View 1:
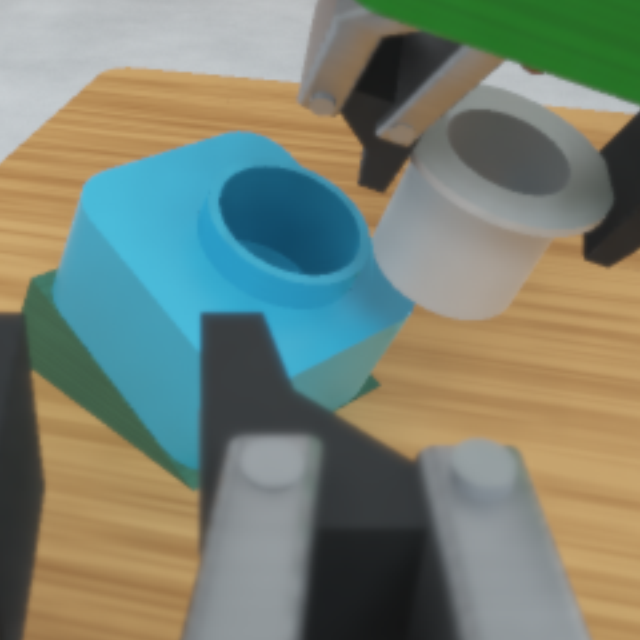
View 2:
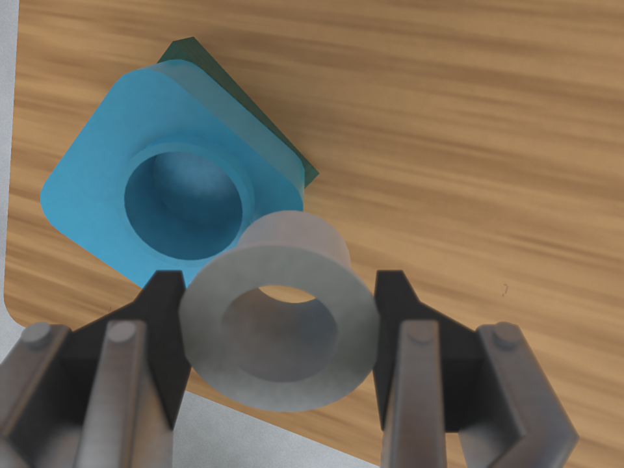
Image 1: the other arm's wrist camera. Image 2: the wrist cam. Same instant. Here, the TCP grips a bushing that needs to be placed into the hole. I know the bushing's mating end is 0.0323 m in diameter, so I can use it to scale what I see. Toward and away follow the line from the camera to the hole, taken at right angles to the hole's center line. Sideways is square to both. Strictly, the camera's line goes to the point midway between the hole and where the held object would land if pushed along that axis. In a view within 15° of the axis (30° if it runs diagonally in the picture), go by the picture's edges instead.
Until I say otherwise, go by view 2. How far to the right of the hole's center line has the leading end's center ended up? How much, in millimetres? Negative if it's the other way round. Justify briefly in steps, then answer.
Leading end at [292, 264], hole at [183, 209]
Gap along the axis ≈ 11.6 mm
Pushed straight in, it lands at [293, 245]
Its miss has a component of 115.8 px to the right
Scale that way ≈ 3.42 px/mm
Offset = 115.8 / 3.42 = 33.9 mm
Final answer: 33.9
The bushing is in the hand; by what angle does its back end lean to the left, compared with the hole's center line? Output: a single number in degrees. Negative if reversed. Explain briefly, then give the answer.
Leading end at [292, 264]
30 mm back along its center line: [280, 330]
If it were straight, that would be at [286, 332]
The difference has a component of 7.1 px to the left
At about 4.54 px/mm, that's 7.1 / 4.54 = 1.6 mm
Its back end leans asin(1.6 / 30) = 3° that way, so its leading end points to the right
Final answer: 3
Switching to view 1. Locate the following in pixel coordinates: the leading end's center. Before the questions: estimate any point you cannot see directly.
[443, 262]
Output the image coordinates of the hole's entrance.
[290, 218]
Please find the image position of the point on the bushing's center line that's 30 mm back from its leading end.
[504, 158]
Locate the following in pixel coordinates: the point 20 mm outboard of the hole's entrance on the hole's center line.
[322, 154]
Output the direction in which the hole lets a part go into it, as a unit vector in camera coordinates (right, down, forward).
[-0.29, 0.68, 0.67]
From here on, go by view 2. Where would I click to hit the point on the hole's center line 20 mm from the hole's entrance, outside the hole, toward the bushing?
[162, 239]
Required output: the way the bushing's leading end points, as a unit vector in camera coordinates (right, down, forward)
[0.05, -0.42, 0.91]
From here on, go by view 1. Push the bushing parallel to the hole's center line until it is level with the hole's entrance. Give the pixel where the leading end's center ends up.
[420, 297]
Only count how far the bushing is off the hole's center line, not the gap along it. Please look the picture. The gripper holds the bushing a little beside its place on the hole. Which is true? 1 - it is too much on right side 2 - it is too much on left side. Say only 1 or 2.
1
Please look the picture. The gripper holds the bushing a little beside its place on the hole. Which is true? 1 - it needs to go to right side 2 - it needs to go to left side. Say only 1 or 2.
2
